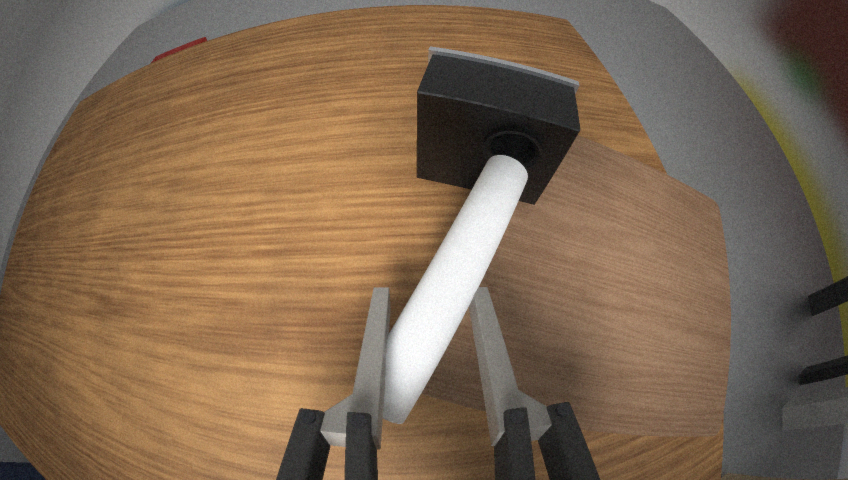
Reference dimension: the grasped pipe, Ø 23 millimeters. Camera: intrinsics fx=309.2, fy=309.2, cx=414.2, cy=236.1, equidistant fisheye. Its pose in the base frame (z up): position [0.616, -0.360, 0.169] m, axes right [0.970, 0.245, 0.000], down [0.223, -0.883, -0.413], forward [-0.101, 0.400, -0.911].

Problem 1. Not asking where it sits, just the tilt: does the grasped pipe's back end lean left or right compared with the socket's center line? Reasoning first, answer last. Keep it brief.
Tip at (506, 171)
50 mm back along its center line: (467, 249)
If it were straight, that would be at (495, 260)
The difference has a component of 28.7 px left
At about 2.24 px/mm, that's 28.7 / 2.24 = 12.8 mm
Its back end leans asin(12.8 / 50) = 15° that way, so its tip points right
Final answer: left
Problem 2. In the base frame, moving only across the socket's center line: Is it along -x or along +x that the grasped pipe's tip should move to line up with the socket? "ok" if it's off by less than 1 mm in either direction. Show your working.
Move right ≈ 2.1 mm, along [0.98, 0.00, 0.19]
Move to the far side ≈ -9.9 mm, along [0.19, 0.00, -0.98]
x: 2.1 × 0.98 + -9.9 × 0.19 = 0.2 mm
Final answer: ok
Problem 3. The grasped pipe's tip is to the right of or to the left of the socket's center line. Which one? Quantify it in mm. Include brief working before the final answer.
Tip at (506, 171), socket at (512, 153)
Gap along the axis ≈ 4.5 mm
Pushed straight in, it lands at (507, 165)
Its miss has a component of 3.9 px left
Scale that way ≈ 1.92 px/mm
Offset = 3.9 / 1.92 = 2.0 mm
Final answer: 2.0 mm left
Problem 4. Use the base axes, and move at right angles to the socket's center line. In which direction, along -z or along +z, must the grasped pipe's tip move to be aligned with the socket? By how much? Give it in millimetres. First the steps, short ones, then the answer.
Move right ≈ 2.1 mm, along [0.98, 0.00, 0.19]
Move to the far side ≈ -9.9 mm, along [0.19, 0.00, -0.98]
z: 2.1 × 0.19 + -9.9 × -0.98 = 10.1 mm
Final answer: 10.1 mm +z
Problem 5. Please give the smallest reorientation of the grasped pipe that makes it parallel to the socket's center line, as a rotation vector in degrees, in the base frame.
[0, 0, 15]
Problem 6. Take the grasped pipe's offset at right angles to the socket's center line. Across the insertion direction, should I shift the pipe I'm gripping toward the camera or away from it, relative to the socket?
I should shift it toward the camera.
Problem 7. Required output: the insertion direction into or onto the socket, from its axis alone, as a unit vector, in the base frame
[0.00, 1.00, 0.00]
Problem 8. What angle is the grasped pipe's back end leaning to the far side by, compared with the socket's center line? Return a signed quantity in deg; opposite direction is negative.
-3
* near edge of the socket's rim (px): (514, 136)
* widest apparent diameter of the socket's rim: 46 px
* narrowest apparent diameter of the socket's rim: 31 px
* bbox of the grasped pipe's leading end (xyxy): [486, 155, 527, 187]
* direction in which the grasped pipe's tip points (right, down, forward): [0.49, -0.79, 0.36]
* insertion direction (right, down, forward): [0.24, -0.88, 0.40]
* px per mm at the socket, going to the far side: 1.3
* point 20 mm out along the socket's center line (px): (509, 184)
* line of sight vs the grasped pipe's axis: 50°
